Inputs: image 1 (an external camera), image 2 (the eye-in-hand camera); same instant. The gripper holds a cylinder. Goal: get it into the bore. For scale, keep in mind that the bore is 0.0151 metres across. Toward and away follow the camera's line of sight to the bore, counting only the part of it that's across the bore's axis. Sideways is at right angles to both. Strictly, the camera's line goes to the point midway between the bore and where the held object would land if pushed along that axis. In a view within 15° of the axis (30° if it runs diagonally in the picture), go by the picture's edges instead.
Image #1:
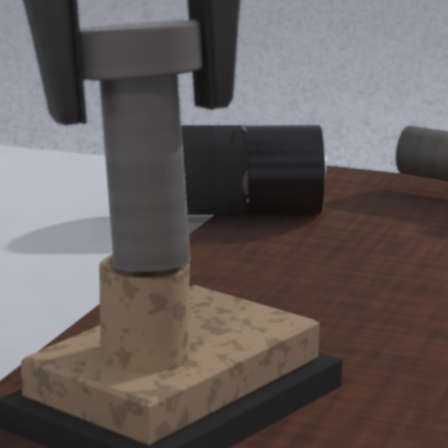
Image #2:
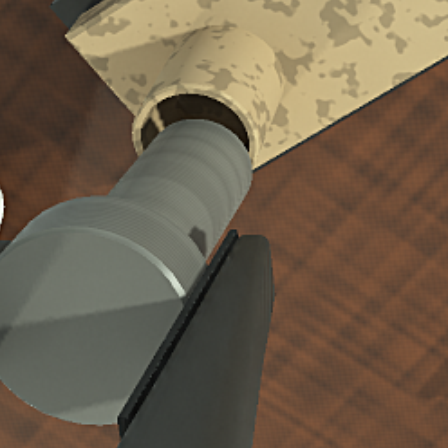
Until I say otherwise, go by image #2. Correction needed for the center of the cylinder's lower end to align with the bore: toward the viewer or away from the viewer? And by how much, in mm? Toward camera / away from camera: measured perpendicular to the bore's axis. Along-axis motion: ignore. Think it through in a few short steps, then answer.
Image #2: leading end at (199, 168), bore at (195, 141)
Image #1: leading end at (151, 263), bore at (144, 263)
Let g be the gap along the axis, d the offset away from image #2's camera, and s the offset to the right in image #2
s ≈ 2.1 mm
In image #2 it looks 3.2 mm out along the axis: 0.55 g + 0.84 d - 0.01 s = 3.2
In image #1 it looks 0.0 mm out along the axis: 0.94 g - 0.33 d - 0.07 s = 0.0
Solving: g = 1.2 mm, d = 3.0 mm
Answer: 3.0 mm toward

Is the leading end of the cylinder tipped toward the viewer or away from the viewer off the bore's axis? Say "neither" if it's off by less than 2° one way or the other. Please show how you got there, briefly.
If it were straight, the cylinder would be seen about 34° from end-on
It's seen about 28° from end-on
Its tail end leans 34 - 28 = 6° toward the viewer, so its leading end points away from the viewer
Answer: Away

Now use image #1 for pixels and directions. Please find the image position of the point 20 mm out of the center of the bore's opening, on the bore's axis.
(143, 164)

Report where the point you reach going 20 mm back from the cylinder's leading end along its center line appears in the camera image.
(144, 160)

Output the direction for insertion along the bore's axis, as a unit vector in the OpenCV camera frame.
[0.02, 0.95, 0.31]

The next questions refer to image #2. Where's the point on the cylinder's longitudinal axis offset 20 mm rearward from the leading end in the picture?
(155, 229)

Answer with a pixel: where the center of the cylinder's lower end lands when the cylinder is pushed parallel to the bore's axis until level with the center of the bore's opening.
(201, 164)

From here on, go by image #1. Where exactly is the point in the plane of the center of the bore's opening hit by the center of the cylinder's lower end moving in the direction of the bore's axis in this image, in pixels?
(151, 269)

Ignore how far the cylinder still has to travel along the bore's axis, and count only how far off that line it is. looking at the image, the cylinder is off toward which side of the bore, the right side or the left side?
the right side
